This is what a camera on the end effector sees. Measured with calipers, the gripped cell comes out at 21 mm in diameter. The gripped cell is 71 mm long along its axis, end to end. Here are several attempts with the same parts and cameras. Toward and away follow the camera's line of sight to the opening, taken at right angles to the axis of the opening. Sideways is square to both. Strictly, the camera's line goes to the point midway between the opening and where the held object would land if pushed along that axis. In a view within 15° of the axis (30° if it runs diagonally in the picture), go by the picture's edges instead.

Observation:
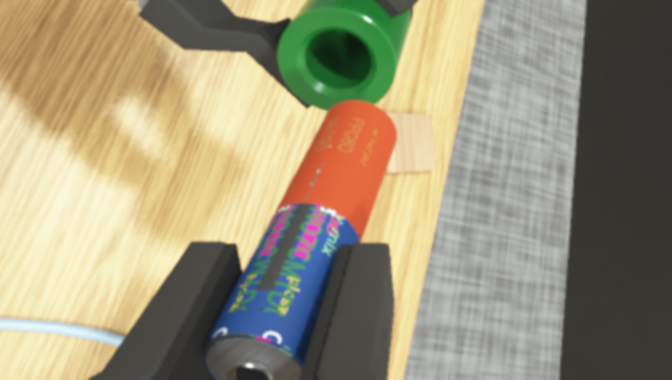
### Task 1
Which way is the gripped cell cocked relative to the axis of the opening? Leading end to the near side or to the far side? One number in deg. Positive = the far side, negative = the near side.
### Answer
-7.1
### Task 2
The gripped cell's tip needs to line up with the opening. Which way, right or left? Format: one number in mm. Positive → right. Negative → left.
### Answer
-14.1

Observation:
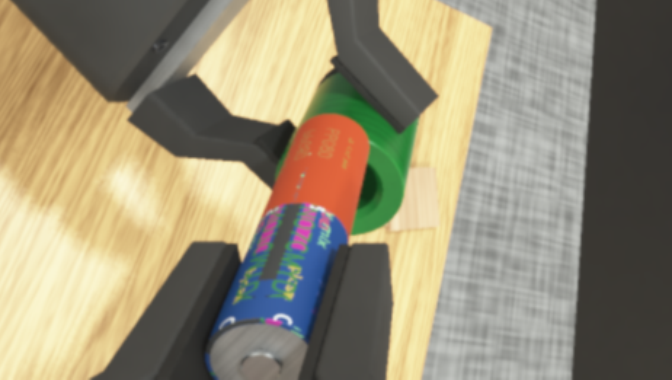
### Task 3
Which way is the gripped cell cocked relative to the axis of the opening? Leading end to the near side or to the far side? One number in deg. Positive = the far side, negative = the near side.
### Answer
2.3
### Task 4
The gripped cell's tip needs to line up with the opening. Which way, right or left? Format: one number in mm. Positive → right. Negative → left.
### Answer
6.3

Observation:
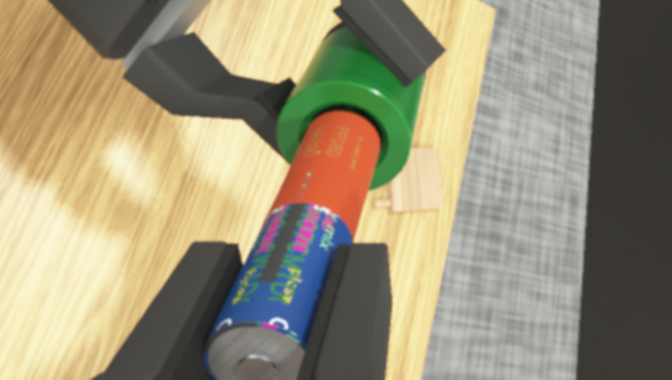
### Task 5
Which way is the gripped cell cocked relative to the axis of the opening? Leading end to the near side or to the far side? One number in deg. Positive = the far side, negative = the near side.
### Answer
0.0
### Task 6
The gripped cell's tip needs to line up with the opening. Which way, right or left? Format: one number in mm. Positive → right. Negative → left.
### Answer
0.0
